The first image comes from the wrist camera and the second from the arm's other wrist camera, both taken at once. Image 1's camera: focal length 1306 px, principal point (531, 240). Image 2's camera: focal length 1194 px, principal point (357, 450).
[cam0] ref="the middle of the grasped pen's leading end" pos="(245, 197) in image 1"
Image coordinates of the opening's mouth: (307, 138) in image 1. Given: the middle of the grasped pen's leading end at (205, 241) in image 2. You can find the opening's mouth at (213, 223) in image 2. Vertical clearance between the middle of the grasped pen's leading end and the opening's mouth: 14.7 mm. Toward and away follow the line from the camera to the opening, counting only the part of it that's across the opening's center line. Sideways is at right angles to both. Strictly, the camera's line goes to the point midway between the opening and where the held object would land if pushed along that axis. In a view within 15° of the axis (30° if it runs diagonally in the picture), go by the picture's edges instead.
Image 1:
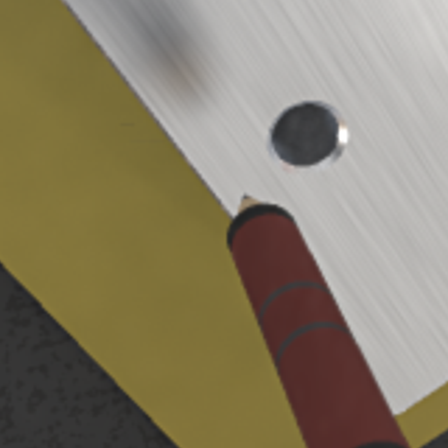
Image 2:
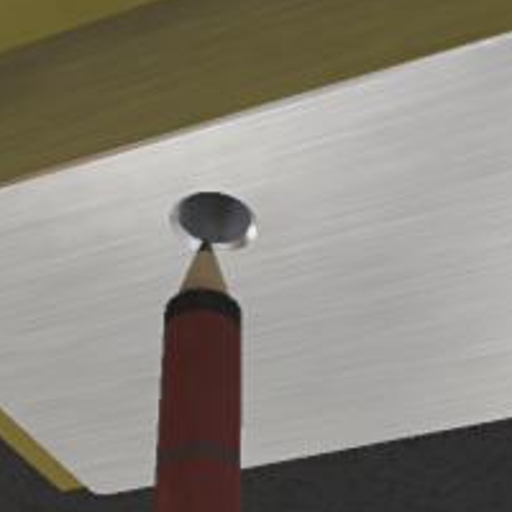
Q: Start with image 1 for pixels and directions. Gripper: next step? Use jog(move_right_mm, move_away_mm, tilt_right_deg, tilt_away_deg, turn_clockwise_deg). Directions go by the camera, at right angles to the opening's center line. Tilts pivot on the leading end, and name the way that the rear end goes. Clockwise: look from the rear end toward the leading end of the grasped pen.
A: jog(11.4, 5.0, 1, 5, 0)

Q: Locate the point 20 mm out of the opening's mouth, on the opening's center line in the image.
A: (348, 202)

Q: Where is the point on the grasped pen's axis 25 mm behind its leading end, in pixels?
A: (284, 284)

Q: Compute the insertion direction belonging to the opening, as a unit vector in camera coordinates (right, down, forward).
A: [-0.40, -0.48, 0.78]

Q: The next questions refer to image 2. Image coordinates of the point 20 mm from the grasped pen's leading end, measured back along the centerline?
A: (201, 371)

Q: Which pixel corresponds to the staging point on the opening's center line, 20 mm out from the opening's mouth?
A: (199, 339)

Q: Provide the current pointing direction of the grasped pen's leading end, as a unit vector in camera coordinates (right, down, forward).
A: [-0.05, -0.82, 0.57]

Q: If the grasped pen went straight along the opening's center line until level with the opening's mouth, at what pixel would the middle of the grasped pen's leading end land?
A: (216, 155)

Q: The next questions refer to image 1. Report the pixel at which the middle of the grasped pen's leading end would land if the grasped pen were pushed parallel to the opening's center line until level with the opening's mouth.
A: (221, 150)
